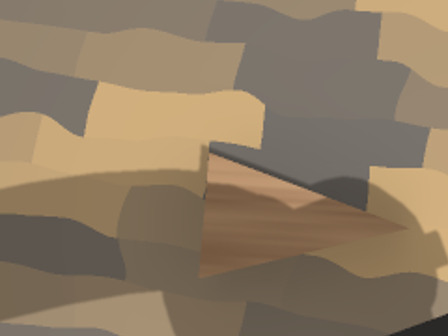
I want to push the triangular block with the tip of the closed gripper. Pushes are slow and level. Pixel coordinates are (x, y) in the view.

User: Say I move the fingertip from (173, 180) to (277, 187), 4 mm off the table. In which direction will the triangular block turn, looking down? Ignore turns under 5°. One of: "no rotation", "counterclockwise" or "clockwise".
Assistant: clockwise
